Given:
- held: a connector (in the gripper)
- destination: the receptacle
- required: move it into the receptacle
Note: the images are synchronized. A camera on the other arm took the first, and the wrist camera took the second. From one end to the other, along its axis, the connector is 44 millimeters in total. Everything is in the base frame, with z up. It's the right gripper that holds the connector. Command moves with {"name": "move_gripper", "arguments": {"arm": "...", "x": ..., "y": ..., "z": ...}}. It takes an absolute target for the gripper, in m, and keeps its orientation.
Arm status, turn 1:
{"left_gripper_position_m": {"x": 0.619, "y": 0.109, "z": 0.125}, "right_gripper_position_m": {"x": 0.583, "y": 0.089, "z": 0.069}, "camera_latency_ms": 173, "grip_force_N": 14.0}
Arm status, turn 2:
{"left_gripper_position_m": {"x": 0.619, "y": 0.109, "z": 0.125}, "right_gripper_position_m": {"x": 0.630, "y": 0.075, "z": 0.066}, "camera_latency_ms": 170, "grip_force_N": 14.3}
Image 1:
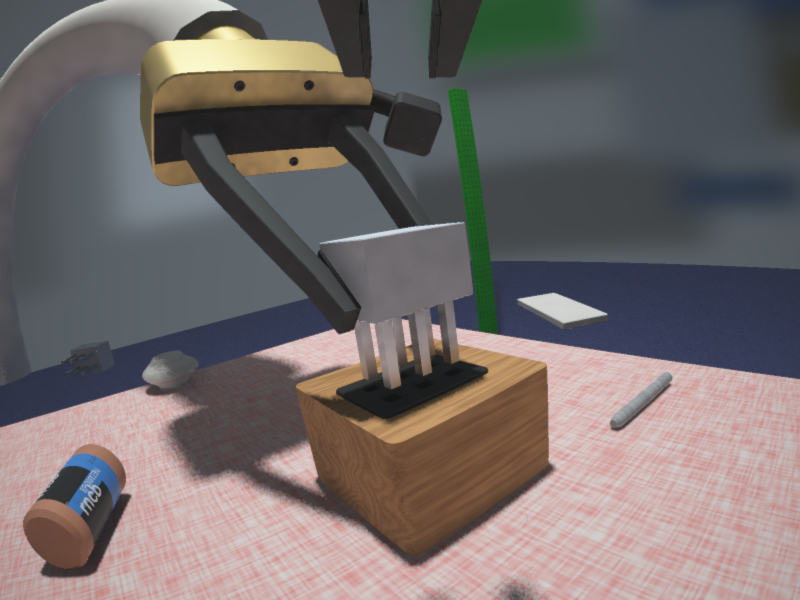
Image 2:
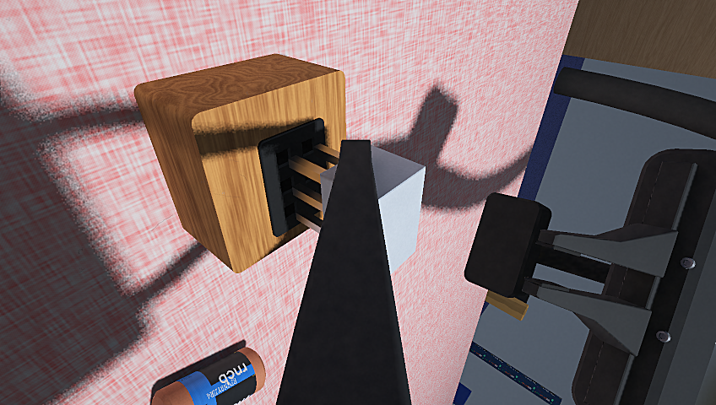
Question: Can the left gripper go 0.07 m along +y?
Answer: {"name": "move_gripper", "arguments": {"arm": "left", "x": 0.619, "y": 0.179, "z": 0.125}}
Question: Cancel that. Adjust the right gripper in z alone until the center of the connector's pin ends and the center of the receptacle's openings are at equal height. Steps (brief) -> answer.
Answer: Now at {"x": 0.630, "y": 0.075, "z": 0.066}
Move by {"x": 0.000, "y": 0.000, "z": -0.004}
x: 0.630 + 0.000 = 0.630
y: 0.075 + 0.000 = 0.075
z: 0.066 - 0.004 = 0.062
Answer: {"name": "move_gripper", "arguments": {"arm": "right", "x": 0.630, "y": 0.075, "z": 0.062}}
